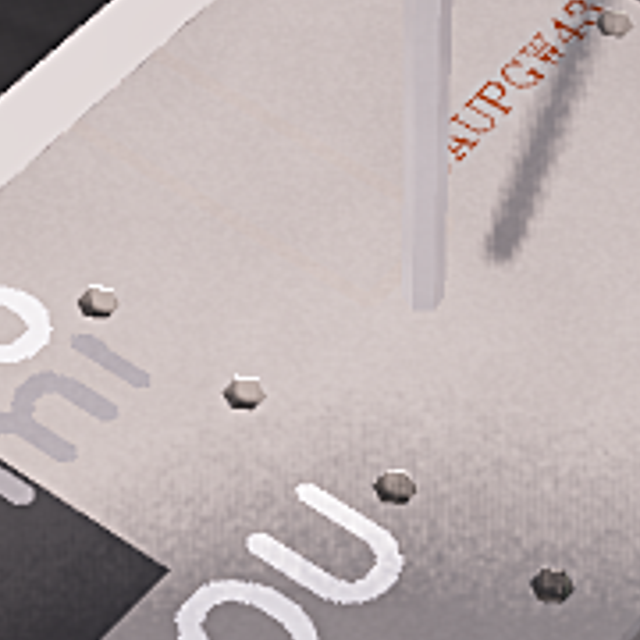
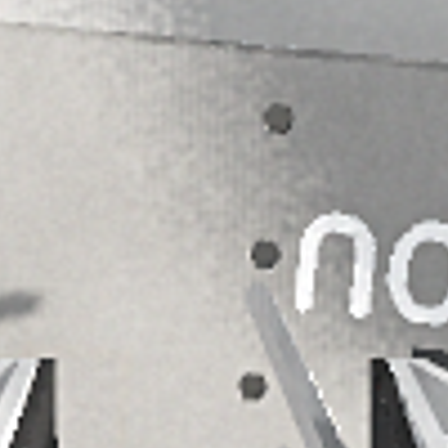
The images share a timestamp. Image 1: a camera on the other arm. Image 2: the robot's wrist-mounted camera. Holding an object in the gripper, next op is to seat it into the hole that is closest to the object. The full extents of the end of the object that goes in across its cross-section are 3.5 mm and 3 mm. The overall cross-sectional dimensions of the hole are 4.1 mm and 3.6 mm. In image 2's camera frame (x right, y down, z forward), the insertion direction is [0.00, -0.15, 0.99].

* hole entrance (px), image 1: (395, 487)
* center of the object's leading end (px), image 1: (423, 297)
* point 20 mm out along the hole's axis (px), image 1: (409, 341)
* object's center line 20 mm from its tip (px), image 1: (425, 131)
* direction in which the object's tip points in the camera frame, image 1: [0.02, 0.42, 0.91]
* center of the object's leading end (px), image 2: (258, 297)
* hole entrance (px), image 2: (265, 254)
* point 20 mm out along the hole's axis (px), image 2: (269, 290)
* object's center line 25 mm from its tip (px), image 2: (286, 359)
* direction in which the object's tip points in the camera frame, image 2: [-0.09, -0.17, 0.98]
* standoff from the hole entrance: 24.2 mm
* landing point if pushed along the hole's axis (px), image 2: (253, 253)
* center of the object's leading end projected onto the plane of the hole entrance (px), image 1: (405, 478)

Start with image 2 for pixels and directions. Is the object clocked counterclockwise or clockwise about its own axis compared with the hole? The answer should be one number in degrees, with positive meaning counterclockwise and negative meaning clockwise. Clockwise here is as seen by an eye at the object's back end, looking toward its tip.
5

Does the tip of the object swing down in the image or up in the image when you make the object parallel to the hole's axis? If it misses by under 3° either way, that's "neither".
neither

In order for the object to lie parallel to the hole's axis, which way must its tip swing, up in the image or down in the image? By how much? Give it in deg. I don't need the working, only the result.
down, 1°

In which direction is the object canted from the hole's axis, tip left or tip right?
left

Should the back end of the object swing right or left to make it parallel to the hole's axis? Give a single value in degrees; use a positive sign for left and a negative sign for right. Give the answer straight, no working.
5

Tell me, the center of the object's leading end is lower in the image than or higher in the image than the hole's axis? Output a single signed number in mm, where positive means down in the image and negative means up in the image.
-0.2

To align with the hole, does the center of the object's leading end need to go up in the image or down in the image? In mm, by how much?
down, 0.2 mm

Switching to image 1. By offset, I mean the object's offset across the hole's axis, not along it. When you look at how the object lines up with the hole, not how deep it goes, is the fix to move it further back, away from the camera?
No

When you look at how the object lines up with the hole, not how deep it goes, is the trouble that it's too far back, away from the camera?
Yes
